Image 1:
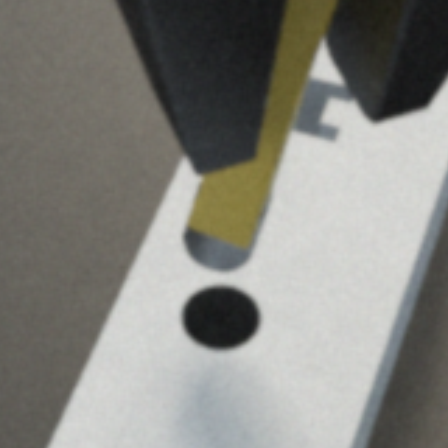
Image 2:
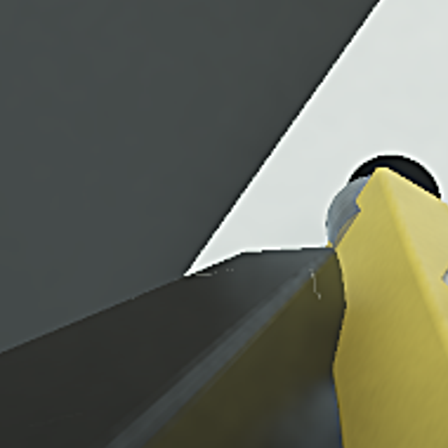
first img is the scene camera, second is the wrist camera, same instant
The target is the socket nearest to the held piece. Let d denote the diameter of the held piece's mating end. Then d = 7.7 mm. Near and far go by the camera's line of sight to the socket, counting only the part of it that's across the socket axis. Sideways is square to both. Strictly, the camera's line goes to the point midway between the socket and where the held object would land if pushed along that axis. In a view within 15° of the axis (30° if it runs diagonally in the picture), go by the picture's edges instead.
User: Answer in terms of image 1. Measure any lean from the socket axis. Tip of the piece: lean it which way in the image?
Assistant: Right
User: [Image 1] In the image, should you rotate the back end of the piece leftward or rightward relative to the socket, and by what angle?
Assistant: Leftward, 13.0°
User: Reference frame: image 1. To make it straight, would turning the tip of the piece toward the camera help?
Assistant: No
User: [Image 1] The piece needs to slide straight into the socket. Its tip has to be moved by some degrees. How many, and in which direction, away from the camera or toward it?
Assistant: 9.2 degrees, away from the camera.
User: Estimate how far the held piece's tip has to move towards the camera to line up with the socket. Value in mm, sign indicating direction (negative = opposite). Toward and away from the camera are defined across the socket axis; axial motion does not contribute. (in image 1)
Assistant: 1.9
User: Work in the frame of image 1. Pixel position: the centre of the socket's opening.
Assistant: (221, 317)
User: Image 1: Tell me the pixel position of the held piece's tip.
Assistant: (215, 248)
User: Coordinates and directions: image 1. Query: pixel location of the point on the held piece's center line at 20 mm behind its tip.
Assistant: (265, 105)
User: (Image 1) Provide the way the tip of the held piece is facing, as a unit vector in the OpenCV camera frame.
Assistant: [-0.24, 0.77, 0.59]
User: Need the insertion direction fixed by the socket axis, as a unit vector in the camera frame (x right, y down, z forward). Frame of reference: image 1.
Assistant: [-0.01, 0.69, 0.72]
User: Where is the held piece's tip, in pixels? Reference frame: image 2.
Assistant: (373, 219)
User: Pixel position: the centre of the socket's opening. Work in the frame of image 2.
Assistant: (392, 200)
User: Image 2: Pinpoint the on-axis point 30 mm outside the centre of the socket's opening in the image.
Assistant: (322, 367)
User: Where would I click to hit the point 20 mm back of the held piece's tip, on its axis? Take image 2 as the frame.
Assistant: (403, 308)
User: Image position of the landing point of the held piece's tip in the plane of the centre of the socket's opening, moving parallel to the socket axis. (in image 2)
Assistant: (390, 179)
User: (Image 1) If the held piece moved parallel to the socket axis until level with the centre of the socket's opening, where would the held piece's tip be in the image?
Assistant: (214, 302)
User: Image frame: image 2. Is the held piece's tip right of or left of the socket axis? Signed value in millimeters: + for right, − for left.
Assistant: -0.9
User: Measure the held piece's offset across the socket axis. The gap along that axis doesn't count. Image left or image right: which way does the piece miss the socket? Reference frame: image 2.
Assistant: Image left
